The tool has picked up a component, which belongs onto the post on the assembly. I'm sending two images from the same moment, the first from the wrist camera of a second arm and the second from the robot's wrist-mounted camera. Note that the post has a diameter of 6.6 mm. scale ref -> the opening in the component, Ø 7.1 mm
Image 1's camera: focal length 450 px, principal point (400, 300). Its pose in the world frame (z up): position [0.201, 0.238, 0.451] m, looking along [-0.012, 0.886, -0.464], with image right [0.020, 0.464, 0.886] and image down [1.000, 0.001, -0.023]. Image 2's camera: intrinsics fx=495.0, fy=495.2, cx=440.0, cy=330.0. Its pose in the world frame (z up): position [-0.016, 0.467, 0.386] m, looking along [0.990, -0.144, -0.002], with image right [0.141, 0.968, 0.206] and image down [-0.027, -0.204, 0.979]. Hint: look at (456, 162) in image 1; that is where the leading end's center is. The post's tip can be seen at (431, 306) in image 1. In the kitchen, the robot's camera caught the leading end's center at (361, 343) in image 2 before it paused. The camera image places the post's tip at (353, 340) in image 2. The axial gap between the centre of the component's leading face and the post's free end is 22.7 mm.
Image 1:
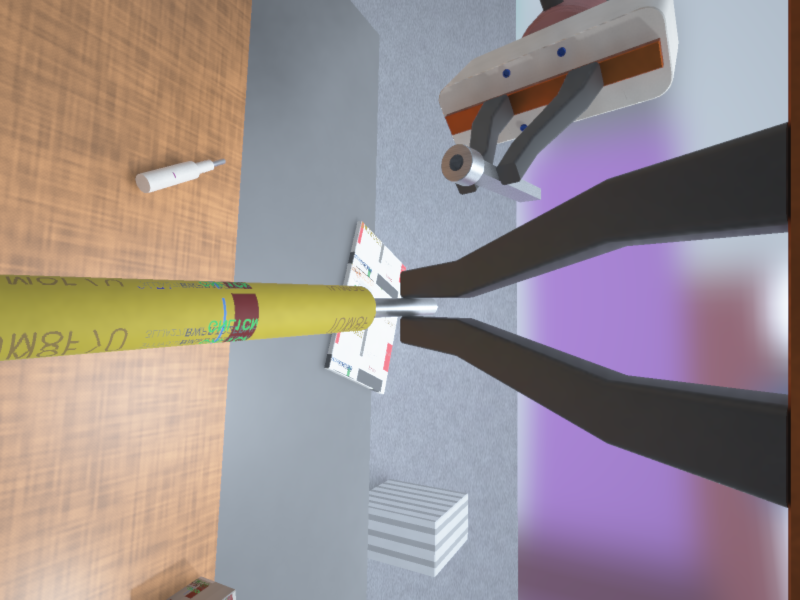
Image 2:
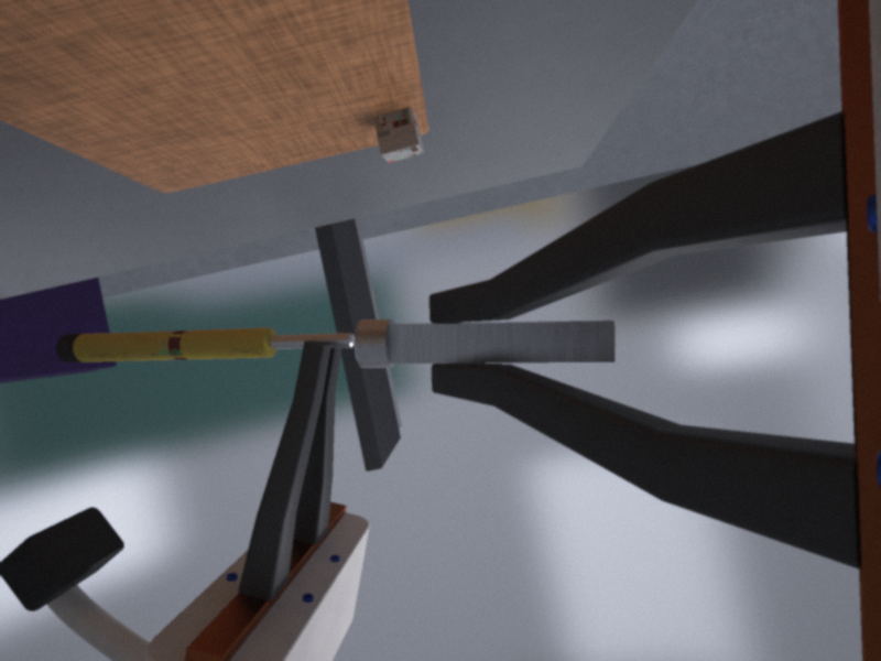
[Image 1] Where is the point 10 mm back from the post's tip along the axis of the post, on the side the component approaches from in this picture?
(445, 306)
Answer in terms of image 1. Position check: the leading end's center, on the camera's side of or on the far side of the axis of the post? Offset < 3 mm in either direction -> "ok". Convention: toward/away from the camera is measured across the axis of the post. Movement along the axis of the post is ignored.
far side
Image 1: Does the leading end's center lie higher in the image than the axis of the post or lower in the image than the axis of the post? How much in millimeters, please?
higher, 57.8 mm
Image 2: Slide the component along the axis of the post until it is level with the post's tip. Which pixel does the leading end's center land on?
(296, 345)
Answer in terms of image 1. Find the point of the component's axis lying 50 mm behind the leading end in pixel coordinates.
(507, 185)
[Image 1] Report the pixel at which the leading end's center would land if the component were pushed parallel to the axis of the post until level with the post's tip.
(426, 148)
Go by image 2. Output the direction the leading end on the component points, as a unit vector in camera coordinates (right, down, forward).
[-0.99, 0.01, 0.14]
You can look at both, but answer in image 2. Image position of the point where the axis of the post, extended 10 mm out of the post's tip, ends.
(374, 339)
